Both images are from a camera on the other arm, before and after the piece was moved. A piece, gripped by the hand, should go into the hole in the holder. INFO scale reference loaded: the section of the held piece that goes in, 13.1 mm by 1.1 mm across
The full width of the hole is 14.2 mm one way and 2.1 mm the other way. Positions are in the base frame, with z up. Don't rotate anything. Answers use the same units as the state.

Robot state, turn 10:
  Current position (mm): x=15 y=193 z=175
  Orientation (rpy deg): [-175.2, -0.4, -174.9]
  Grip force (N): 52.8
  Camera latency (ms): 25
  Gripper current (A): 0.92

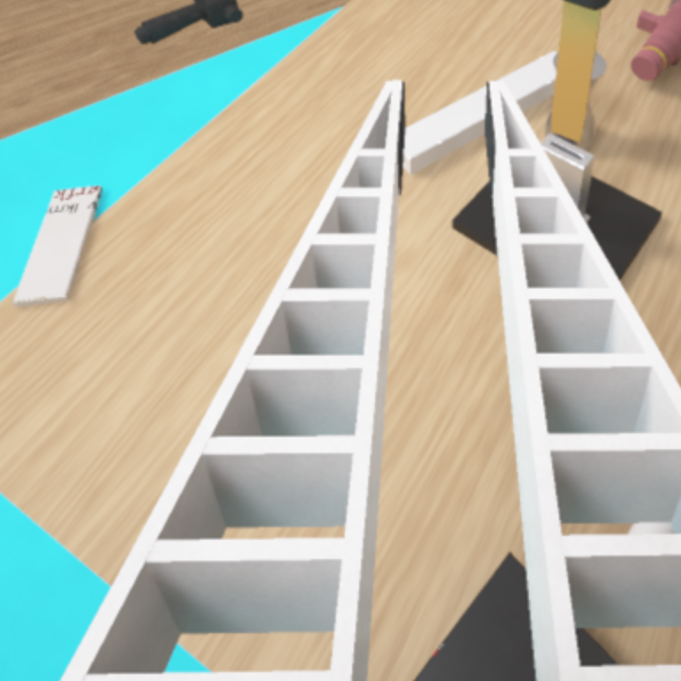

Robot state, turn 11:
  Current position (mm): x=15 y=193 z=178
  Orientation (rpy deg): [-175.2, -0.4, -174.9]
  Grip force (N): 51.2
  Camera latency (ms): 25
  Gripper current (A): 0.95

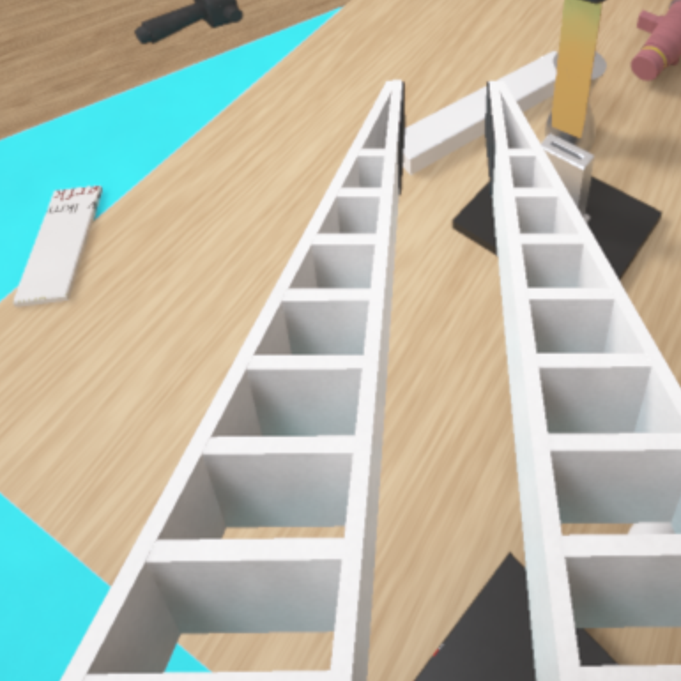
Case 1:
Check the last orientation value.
[-175.2, -0.4, -174.9]
